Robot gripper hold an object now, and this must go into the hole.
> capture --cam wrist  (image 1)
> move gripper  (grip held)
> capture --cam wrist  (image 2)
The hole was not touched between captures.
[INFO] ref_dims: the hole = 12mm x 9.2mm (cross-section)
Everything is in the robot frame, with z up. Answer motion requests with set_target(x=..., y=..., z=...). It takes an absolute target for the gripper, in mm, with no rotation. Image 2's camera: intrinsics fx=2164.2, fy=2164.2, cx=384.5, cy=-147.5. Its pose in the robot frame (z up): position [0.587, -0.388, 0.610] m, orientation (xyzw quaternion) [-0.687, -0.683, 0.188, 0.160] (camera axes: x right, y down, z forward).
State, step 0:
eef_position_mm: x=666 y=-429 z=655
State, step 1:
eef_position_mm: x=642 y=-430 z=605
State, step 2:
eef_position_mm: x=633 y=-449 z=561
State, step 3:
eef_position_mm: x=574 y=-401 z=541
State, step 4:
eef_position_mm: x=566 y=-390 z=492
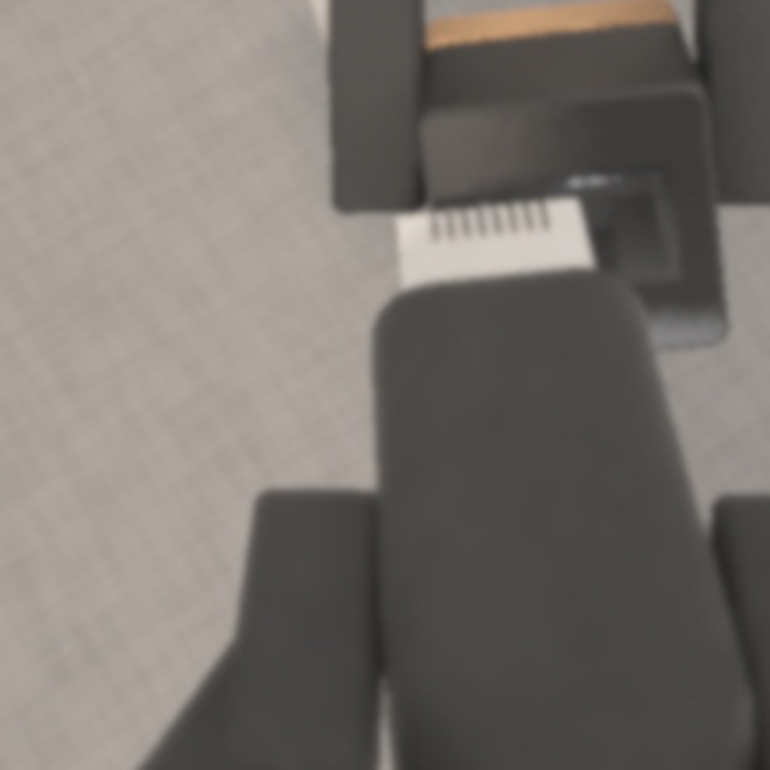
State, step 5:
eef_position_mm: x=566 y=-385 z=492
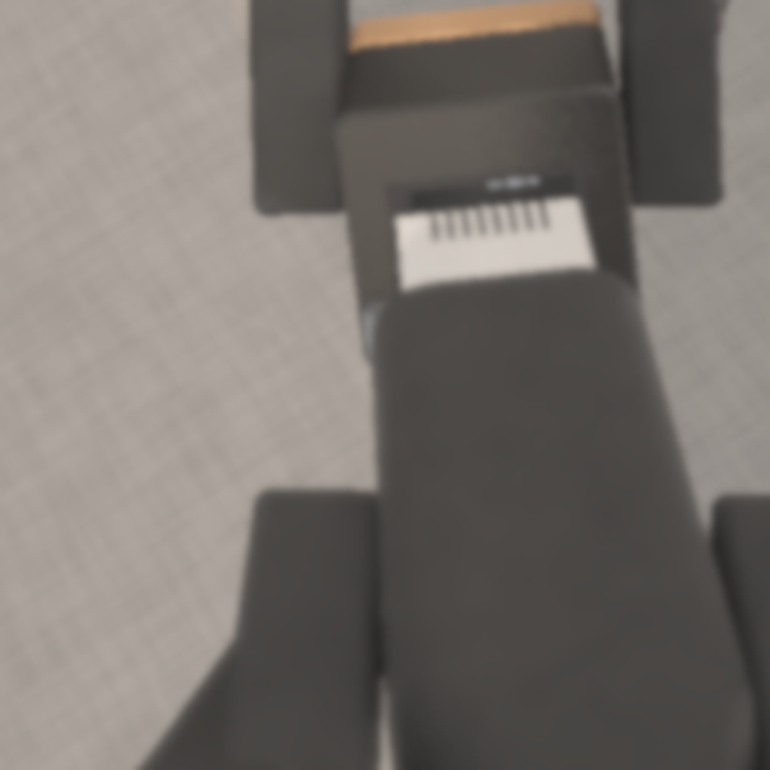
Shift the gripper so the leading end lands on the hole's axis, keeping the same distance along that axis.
set_target(x=566, y=-385, z=492)
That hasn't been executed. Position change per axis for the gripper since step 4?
x=0 y=5 z=0
